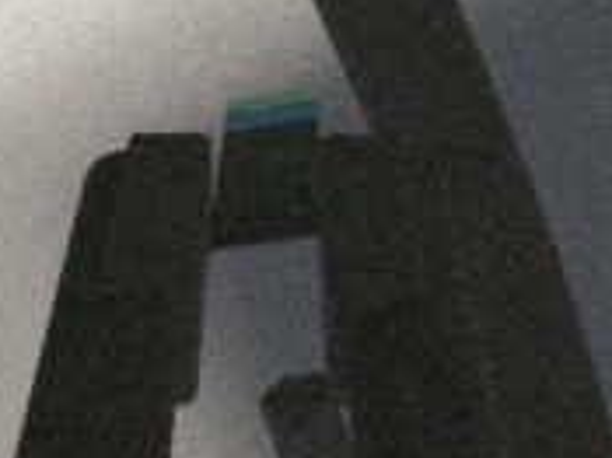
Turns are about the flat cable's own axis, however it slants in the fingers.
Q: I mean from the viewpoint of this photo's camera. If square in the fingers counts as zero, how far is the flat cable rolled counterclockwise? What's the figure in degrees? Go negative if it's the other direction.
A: 11
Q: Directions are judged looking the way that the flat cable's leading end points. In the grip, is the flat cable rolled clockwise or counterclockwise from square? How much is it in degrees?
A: 11 deg counterclockwise
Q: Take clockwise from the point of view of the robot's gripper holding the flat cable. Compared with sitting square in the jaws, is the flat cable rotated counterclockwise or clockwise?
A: counterclockwise
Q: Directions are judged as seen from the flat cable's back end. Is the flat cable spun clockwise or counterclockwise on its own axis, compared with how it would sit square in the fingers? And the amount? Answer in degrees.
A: 11 deg counterclockwise
